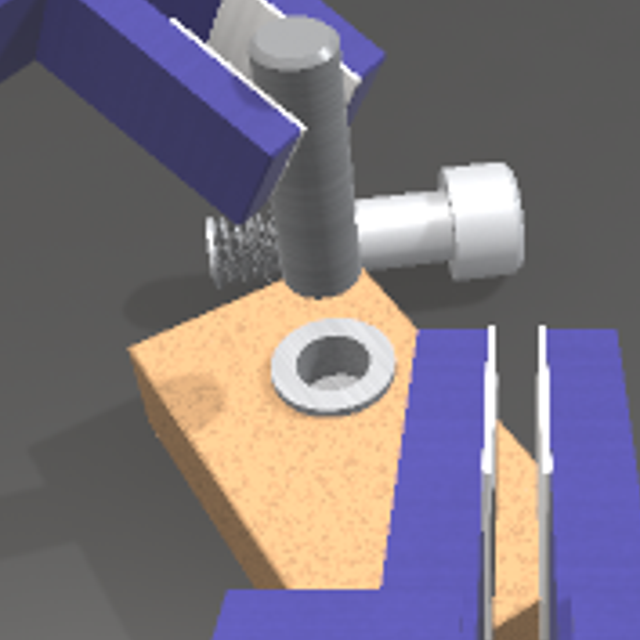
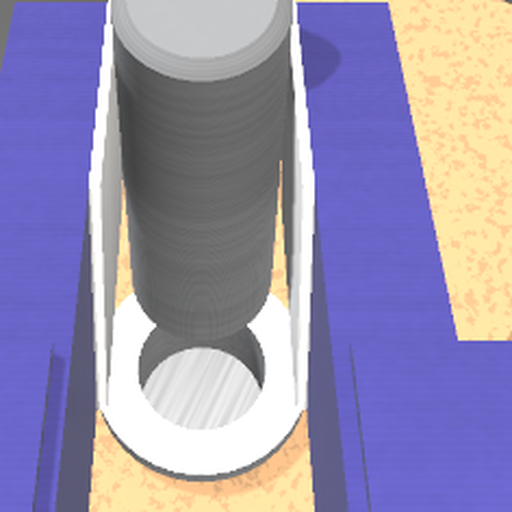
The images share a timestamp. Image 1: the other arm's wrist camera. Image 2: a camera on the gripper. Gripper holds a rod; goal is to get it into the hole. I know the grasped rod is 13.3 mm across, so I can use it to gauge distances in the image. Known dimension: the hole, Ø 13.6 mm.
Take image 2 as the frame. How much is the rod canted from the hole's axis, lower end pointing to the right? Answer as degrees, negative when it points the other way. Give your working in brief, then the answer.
Lower end at x=201, y=279
30 mm back along its center line: x=201, y=121
If it were straight, that would be at x=201, y=120
The difference has a component of 0.0 px to the right
At about 12.37 px/mm, that's 0.0 / 12.37 = 0.0 mm
Its back end leans asin(0.0 / 30) = 0° that way
Answer: 0
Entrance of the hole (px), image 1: x=333, y=362
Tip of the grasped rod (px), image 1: x=322, y=276
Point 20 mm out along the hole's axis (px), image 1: x=323, y=284
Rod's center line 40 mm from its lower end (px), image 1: x=298, y=84
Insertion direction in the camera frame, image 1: [-0.02, 0.72, 0.69]
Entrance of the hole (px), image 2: x=201, y=367
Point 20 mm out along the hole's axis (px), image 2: x=201, y=287
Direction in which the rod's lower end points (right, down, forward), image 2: [0.00, 0.60, 0.80]
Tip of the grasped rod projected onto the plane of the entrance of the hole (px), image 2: x=201, y=367
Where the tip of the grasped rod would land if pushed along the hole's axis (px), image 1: x=333, y=362
